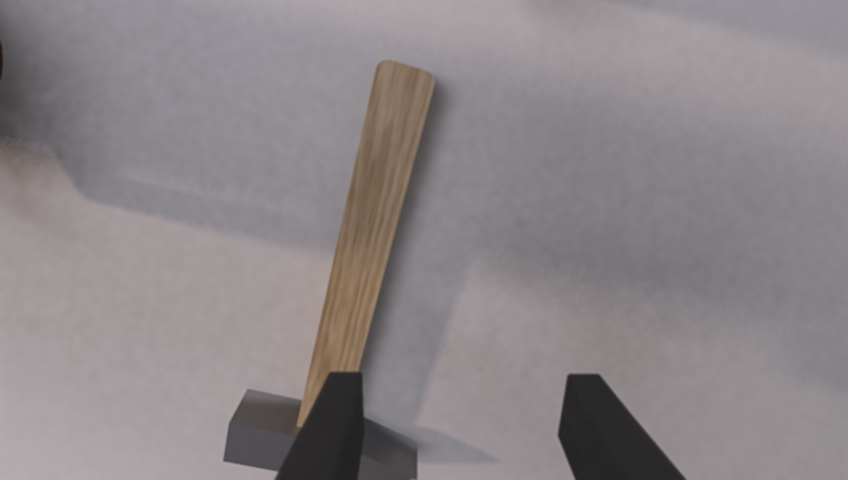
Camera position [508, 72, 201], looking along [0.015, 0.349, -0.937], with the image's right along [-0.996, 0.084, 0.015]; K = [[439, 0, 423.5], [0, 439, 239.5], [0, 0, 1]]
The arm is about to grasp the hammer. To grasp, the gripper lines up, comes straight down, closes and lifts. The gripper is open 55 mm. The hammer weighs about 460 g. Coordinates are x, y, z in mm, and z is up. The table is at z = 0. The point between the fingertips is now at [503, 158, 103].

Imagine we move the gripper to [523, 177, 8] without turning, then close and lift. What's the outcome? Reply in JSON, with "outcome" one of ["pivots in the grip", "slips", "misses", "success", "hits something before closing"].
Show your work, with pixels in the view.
Open fingertips: [350, 303] and [461, 304]
Their height above the table: 8 mm
Way in: a finger hits the hammer at [329, 334].
Answer: {"outcome": "hits something before closing"}
